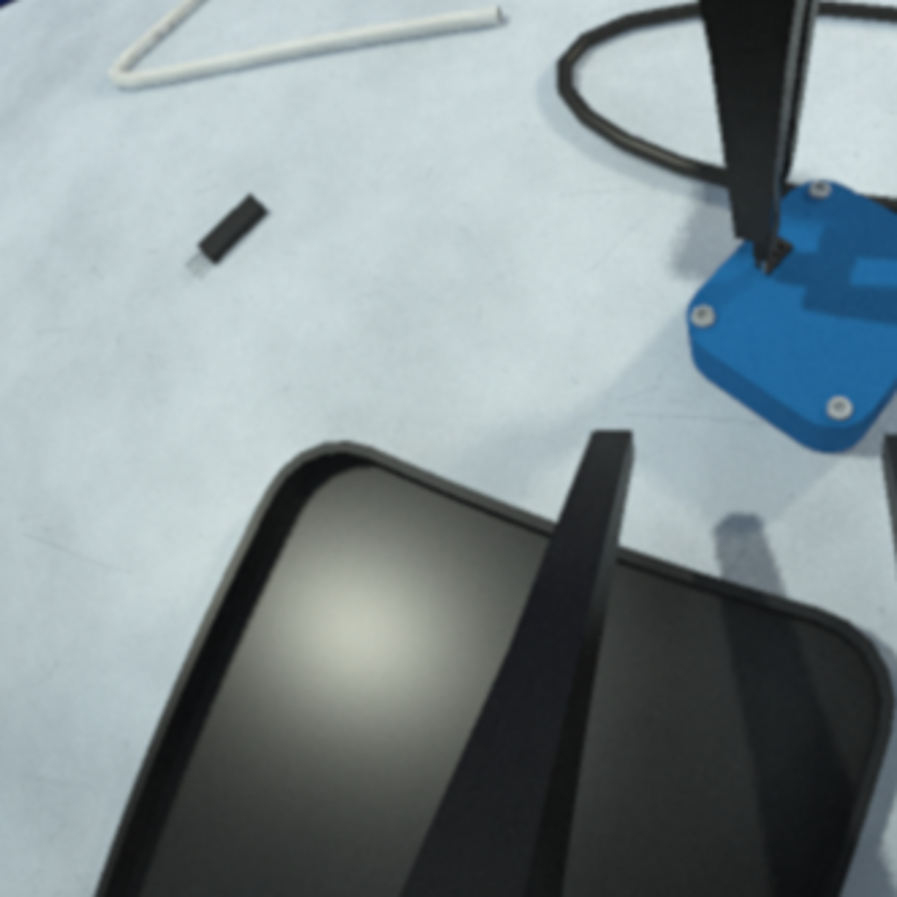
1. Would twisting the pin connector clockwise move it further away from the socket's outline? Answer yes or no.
No

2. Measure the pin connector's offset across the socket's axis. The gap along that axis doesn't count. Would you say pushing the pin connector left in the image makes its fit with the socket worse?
Yes

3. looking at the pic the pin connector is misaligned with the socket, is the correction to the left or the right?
to the right

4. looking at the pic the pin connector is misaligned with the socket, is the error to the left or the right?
to the left

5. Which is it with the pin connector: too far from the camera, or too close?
Too close to the camera, 2.7 mm.

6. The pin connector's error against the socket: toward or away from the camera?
Toward
